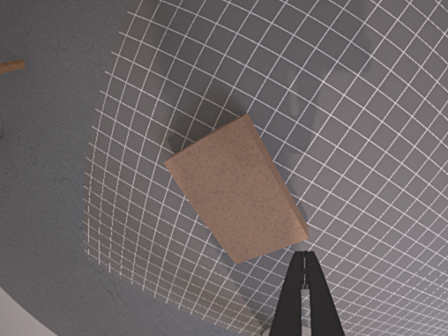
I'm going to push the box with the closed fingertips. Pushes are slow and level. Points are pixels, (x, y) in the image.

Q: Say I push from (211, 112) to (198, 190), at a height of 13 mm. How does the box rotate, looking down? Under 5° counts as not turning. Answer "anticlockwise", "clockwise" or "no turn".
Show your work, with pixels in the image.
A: In the image, it goes mostly down.
The center of mass is at (238, 196).
The push's line passes left of the center of mass.
Pushing down, left of the center of mass, turns it counterclockwise.
Answer: anticlockwise
